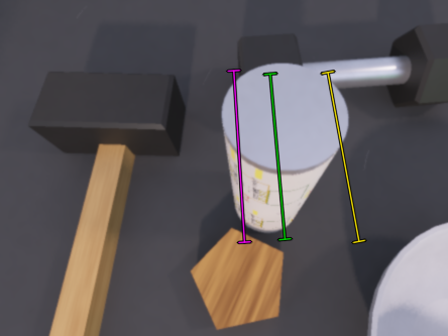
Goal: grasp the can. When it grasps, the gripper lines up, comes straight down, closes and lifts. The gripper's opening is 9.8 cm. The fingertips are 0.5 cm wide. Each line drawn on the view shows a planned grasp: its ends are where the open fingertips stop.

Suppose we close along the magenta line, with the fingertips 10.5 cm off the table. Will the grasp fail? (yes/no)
yes
